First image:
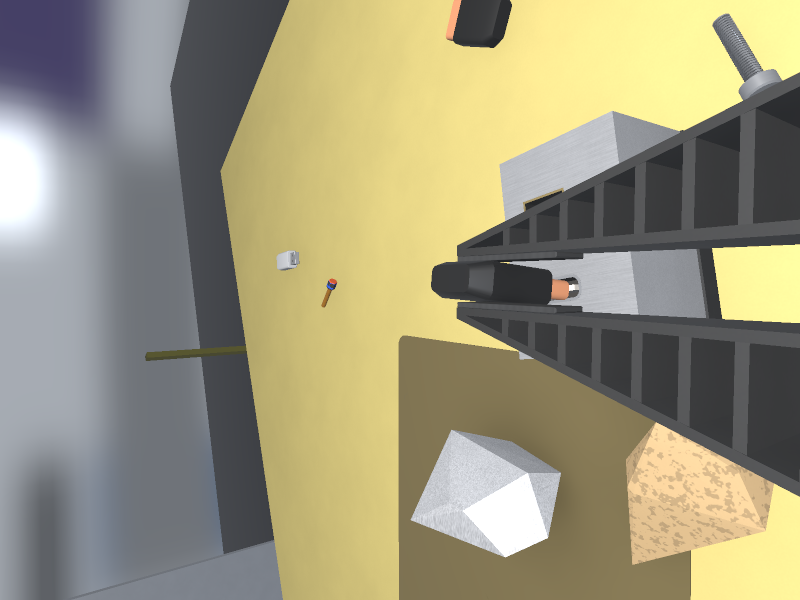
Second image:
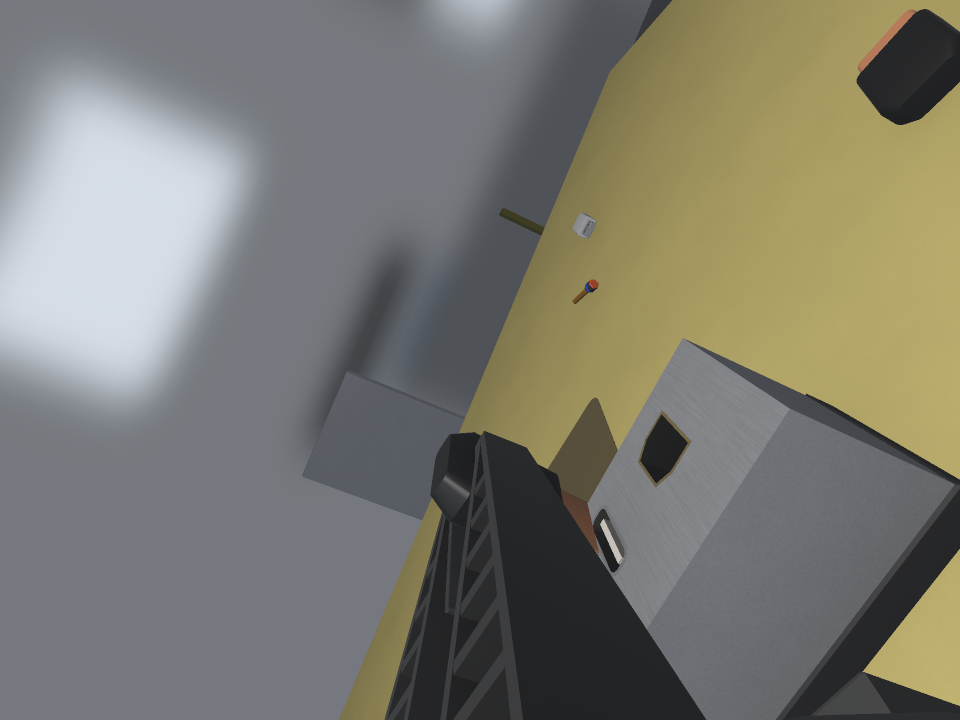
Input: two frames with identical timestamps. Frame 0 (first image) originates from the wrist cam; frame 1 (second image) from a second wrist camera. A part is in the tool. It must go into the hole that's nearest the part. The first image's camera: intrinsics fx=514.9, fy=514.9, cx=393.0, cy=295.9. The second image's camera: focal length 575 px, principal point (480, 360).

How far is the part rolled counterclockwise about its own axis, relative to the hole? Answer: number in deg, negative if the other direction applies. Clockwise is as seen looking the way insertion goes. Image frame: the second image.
-9

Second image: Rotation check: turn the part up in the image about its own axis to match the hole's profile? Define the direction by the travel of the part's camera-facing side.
Yes

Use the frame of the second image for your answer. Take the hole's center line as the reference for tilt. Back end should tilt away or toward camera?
away

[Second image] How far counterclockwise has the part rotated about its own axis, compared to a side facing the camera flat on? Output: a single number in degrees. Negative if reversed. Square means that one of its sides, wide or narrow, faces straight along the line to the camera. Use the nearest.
-33

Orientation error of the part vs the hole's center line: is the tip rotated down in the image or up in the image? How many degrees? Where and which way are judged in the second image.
5° down

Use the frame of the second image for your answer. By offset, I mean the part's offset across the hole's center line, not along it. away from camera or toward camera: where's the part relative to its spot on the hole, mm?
toward camera, 1.6 mm

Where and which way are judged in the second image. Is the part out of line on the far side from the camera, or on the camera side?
On the camera side, 1.6 mm.
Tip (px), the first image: (544, 290)
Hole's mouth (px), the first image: (553, 290)
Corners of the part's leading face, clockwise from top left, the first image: (521, 280), (570, 280), (568, 300), (520, 298)
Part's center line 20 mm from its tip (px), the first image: (503, 284)
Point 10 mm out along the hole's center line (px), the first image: (534, 290)
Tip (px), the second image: (586, 534)
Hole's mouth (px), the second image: (607, 538)
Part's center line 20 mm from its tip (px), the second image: (520, 502)
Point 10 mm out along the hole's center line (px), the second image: (574, 526)
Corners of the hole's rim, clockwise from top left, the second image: (603, 505), (626, 554), (613, 576), (591, 525)
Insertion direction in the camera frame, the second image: [0.91, 0.39, 0.18]
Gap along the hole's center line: 7.1 mm
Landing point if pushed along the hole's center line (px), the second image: (609, 543)
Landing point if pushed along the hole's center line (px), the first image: (557, 289)
